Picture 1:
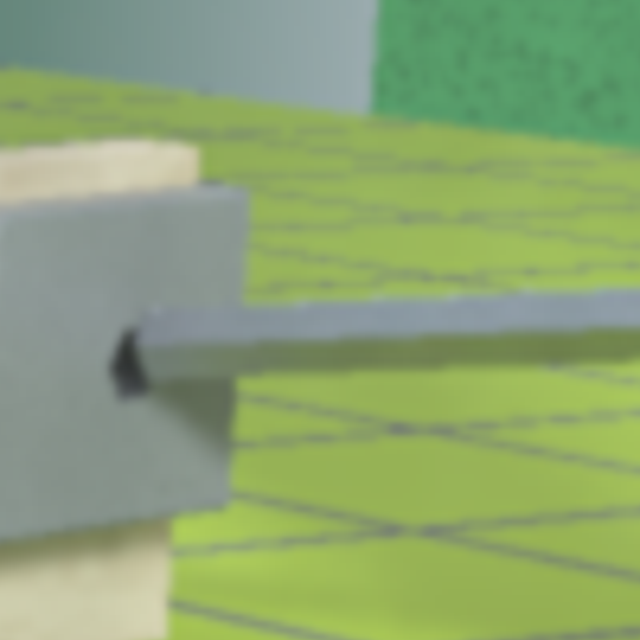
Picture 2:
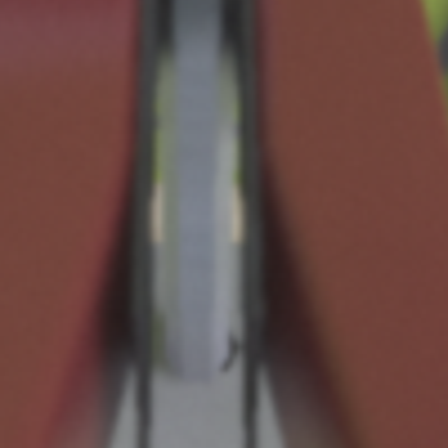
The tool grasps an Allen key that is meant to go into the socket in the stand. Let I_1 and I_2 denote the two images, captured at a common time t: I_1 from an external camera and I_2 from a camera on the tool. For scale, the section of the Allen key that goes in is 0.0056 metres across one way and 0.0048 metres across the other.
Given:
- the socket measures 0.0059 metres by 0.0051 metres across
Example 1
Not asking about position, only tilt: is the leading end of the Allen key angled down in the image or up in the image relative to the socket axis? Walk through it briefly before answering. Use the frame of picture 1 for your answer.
Leading end at [153, 344]
30 mm back along its center line: [543, 328]
If it were straight, that would be at [519, 393]
The difference has a component of 67.9 px up in the image
At about 15.31 px/mm, that's 67.9 / 15.31 = 4.4 mm
Its rear end leans asin(4.4 / 30) = 8° that way, so its leading end points down in the image
Answer: Down
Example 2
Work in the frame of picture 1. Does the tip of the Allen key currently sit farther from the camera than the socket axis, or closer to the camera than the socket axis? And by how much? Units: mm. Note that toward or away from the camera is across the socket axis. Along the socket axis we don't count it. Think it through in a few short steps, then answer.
Picture 1: leading end at [153, 344], socket at [134, 364]
Picture 2: leading end at [197, 357], socket at [209, 347]
Let g be the gap along the axis, d the offset away from picture 1's camera, and s the offset downward in picture 1
s ≈ -1.5 mm
In picture 1 it looks 1.0 mm out along the axis: 0.8 g + 0.6 d = 1.0
In picture 2 it looks -0.9 mm across the axis (right is positive): -1.0 d - 0.05 s = -0.9
Solving: g = 0.5 mm, d = 1.0 mm
Answer: 1.0 mm farther
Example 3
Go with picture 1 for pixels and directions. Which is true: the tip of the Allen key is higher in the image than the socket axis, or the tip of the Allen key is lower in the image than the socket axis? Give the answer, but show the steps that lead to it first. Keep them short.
Leading end at [153, 344], socket at [134, 364]
Gap along the axis ≈ 0.5 mm
Pushed straight in, it lands at [146, 343]
Its miss has a component of 22.6 px up in the image
Scale that way ≈ 14.6 px/mm
Offset = 22.6 / 14.6 = 1.5 mm
Answer: Higher
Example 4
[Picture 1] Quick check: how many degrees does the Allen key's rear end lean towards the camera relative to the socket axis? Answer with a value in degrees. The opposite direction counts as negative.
-4
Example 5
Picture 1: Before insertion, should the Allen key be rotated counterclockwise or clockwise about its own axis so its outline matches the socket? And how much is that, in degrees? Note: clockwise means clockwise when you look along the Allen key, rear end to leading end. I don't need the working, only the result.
2 degrees counterclockwise
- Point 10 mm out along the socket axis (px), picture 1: [252, 380]
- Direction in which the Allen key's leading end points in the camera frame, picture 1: [-0.74, -0.06, 0.67]
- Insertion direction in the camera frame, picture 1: [-0.68, -0.20, 0.71]
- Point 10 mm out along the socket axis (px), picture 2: [219, 290]
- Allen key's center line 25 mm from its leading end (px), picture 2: [197, 246]
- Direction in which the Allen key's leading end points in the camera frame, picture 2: [0.00, 0.55, 0.84]
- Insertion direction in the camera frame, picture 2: [-0.09, 0.65, 0.75]
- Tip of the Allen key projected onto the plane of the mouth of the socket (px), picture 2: [196, 360]
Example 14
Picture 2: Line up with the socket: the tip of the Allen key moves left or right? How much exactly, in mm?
0.9 mm right
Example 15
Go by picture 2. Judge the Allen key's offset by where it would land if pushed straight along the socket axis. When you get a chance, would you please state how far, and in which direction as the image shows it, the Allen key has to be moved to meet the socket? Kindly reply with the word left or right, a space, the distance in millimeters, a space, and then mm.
right 0.9 mm
